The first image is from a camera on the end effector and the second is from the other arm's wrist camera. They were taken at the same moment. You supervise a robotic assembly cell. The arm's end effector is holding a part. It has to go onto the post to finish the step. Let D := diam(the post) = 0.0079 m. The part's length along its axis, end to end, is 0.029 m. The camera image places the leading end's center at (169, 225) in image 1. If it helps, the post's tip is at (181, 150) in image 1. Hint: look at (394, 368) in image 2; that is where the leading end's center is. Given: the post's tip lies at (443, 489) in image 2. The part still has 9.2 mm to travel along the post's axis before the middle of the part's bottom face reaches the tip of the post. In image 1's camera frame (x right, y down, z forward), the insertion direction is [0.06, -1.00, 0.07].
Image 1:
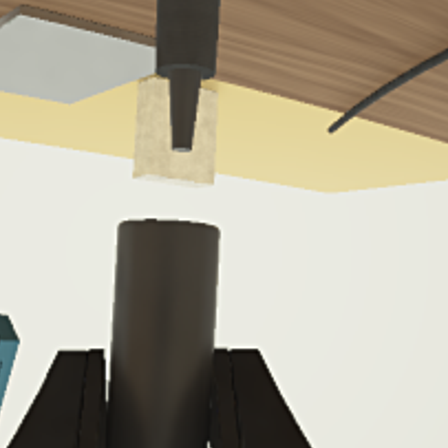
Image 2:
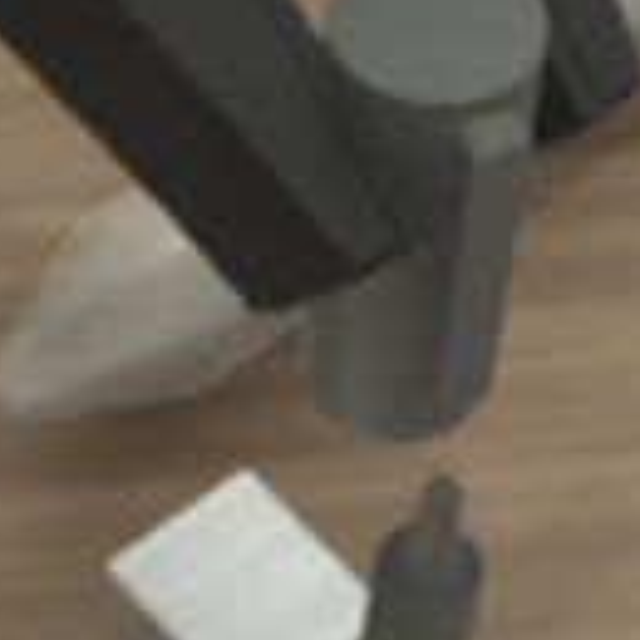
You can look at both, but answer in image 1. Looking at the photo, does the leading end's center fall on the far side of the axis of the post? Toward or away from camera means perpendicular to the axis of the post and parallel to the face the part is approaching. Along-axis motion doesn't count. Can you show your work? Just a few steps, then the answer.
Image 1: leading end at (169, 225), post at (181, 150)
Image 2: leading end at (394, 368), post at (443, 489)
Let g be the gap along the axis, d the offset away from image 1's camera, and s the offset to the right in image 1
s ≈ -0.9 mm
In image 1 it looks 8.2 mm out along the axis: 0.98 g + 0.19 d = 8.2
In image 2 it looks -4.0 mm across the axis (right is positive): 0.81 d + 0.58 s = -4.0
Solving: g = 9.2 mm, d = -4.3 mm
Answer: No
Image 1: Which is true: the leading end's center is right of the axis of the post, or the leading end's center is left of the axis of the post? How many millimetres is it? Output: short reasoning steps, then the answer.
Leading end at (169, 225), post at (181, 150)
Gap along the axis ≈ 9.2 mm
Pushed straight on, it lands at (173, 142)
Its miss has a component of 8.5 px left
Scale that way ≈ 8.96 px/mm
Offset = 8.5 / 8.96 = 0.9 mm
Answer: Left, 0.9 mm
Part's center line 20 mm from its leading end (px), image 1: (158, 411)
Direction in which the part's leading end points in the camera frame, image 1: [0.06, -0.99, 0.09]
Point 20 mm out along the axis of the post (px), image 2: (478, 291)
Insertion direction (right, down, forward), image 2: [-0.02, 0.54, 0.84]
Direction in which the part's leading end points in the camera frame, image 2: [-0.01, 0.55, 0.83]
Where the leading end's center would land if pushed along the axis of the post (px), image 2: (382, 455)
